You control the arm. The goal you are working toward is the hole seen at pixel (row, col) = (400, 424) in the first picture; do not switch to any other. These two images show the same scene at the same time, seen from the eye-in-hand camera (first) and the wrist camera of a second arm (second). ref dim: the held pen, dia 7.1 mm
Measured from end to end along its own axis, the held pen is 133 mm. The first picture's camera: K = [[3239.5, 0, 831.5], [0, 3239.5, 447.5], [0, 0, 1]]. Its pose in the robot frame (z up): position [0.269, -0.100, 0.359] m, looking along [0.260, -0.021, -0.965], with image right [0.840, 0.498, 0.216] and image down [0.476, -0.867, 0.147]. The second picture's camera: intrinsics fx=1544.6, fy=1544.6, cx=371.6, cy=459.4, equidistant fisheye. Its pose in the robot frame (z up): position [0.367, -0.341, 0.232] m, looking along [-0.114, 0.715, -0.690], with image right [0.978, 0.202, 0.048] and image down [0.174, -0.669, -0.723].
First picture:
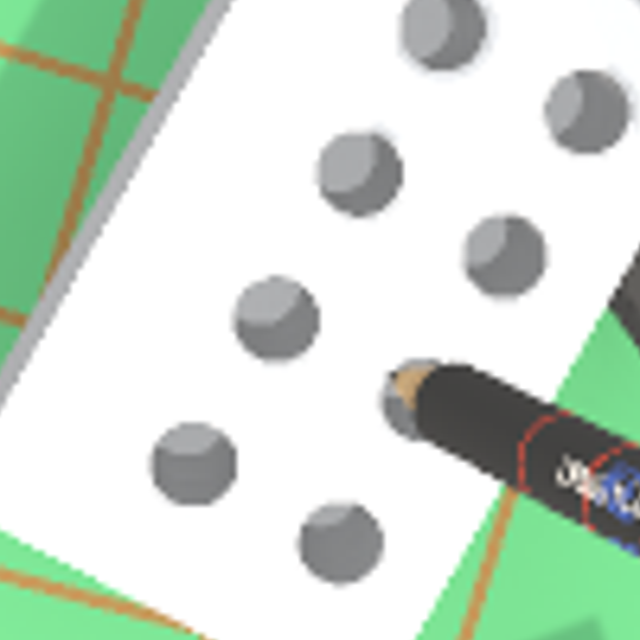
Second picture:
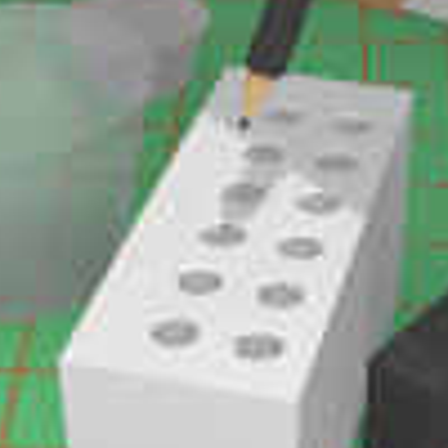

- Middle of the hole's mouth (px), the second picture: x=280, y=291
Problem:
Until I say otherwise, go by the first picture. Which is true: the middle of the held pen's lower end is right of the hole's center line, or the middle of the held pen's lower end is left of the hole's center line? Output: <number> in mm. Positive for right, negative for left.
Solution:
-5
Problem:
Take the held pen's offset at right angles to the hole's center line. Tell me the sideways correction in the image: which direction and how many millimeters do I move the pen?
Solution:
Right, 5 mm
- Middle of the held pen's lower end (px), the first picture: x=392, y=374
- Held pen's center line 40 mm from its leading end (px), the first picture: x=595, y=478
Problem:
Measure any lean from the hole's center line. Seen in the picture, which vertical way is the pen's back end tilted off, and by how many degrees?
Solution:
Down, 4°
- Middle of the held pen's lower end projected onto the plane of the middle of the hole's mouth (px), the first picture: x=363, y=331
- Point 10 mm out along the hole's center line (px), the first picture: x=434, y=415
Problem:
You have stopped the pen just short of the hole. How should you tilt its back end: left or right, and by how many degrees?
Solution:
Left, 17°
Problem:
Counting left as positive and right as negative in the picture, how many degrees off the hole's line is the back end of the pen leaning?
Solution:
-17°
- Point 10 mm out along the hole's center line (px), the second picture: x=280, y=248
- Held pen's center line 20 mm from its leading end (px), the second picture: x=276, y=34
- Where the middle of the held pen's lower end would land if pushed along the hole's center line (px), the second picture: x=242, y=276
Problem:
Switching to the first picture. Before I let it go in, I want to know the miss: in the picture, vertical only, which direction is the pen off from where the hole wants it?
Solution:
Up
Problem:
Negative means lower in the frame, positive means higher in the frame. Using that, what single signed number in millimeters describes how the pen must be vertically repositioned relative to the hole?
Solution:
-7 mm
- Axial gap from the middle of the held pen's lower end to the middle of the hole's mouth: 32 mm
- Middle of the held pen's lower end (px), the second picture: x=241, y=131
